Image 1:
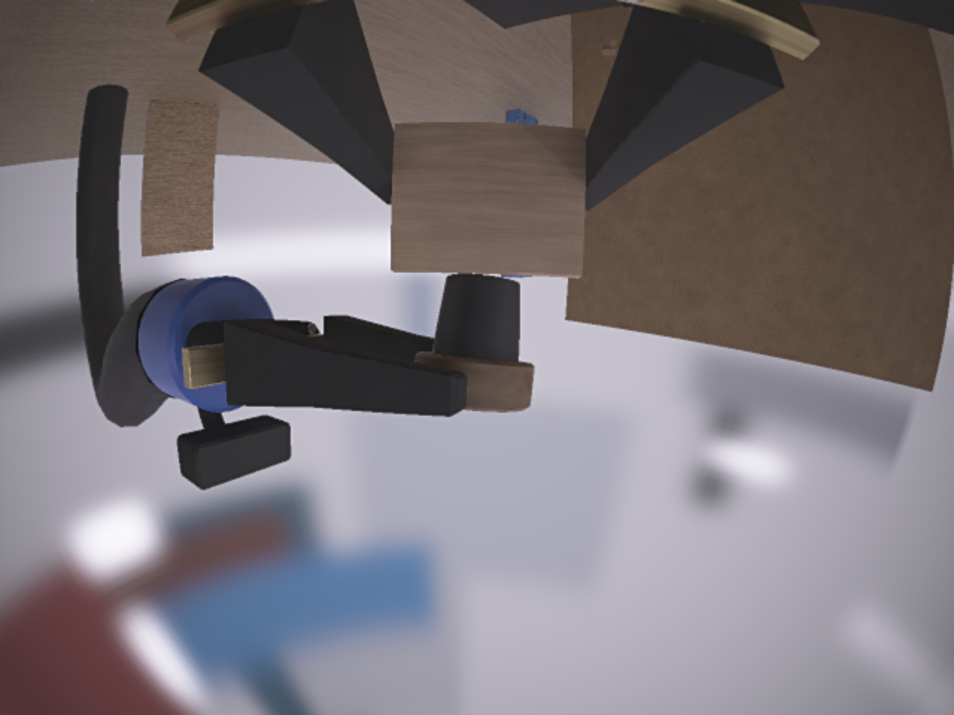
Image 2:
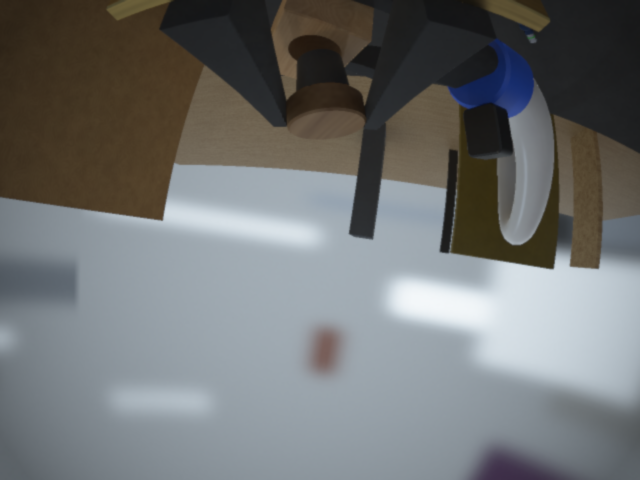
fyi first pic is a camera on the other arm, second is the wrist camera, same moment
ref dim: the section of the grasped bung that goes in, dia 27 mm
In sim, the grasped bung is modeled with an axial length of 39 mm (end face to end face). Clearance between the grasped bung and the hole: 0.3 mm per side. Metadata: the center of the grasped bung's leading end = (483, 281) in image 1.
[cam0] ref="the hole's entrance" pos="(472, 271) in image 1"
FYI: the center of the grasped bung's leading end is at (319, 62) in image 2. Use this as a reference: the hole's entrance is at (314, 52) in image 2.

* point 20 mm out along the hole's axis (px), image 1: (471, 330)
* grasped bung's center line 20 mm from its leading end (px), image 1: (476, 343)
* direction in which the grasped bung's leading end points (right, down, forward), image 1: [0.10, -0.99, -0.03]
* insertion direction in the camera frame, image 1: [0.03, -0.97, -0.25]
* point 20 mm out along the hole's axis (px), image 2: (308, 82)
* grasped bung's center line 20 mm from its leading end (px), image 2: (323, 93)
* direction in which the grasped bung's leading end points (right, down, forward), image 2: [-0.10, -1.00, -0.02]
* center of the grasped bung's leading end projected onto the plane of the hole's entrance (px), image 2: (320, 58)
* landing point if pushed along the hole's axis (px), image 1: (483, 271)
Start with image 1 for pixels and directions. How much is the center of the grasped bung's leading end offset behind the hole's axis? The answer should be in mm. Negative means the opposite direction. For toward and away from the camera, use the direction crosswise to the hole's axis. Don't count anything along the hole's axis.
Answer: -5
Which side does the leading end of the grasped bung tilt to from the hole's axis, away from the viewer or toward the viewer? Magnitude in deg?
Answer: 13° away
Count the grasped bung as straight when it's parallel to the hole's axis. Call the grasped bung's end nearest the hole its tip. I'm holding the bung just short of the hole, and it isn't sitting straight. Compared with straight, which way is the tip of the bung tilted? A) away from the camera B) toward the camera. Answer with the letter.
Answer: A
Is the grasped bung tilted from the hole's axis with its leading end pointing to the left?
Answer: no
